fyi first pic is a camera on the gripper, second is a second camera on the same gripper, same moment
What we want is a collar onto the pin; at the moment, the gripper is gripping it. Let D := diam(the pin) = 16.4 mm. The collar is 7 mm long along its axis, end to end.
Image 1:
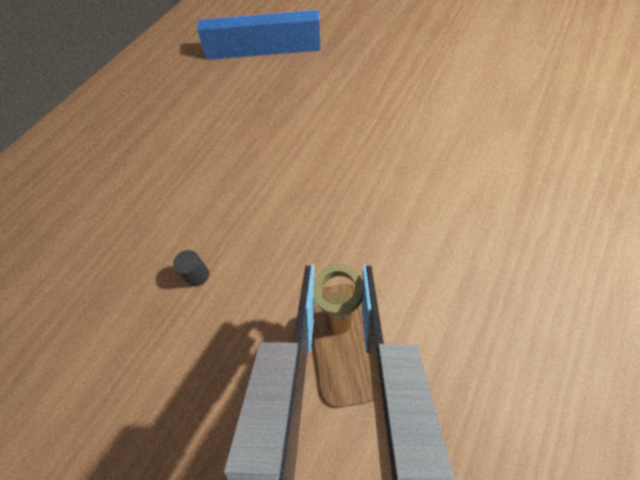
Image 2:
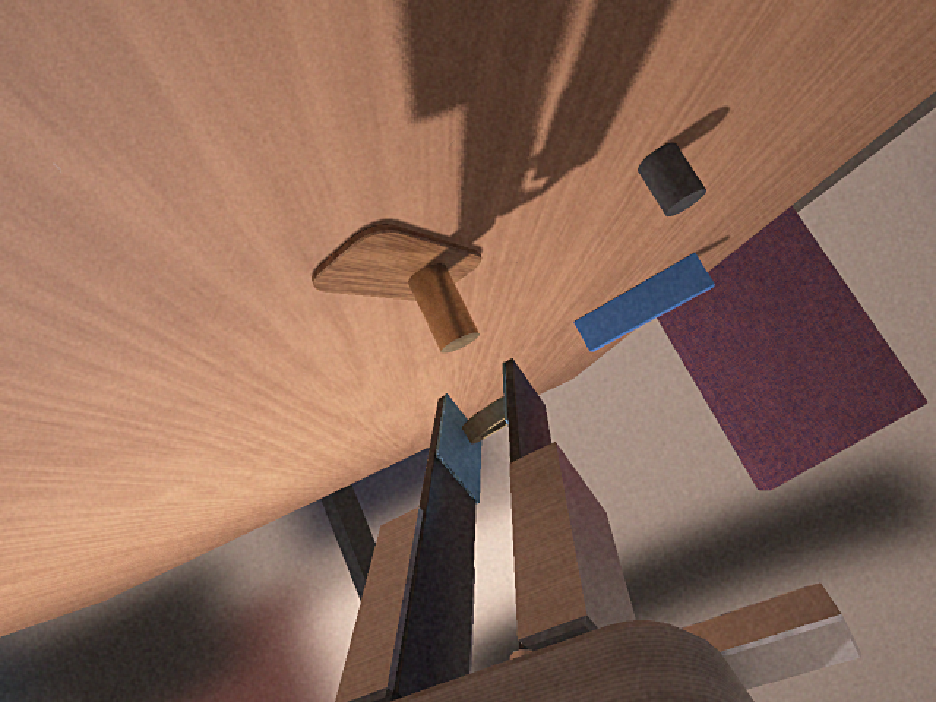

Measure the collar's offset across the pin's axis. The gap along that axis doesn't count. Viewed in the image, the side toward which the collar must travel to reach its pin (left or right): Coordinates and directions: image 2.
Right
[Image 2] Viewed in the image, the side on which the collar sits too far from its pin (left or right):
Left
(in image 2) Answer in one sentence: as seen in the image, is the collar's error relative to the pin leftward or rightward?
Its error is leftward.
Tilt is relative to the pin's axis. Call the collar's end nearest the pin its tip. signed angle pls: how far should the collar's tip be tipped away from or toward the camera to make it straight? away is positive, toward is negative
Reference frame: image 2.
-3°
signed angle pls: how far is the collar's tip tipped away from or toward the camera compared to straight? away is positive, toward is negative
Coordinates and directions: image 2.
+3°
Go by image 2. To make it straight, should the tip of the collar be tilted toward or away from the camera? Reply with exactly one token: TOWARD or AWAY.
TOWARD
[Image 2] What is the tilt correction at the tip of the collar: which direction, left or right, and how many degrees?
Right, 7°
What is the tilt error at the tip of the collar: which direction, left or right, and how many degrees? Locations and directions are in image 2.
Left, 7°
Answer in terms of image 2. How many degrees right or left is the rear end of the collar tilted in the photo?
7° right.
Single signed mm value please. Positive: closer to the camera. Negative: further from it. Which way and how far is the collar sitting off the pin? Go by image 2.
2.7
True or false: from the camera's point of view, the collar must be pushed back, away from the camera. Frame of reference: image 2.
True
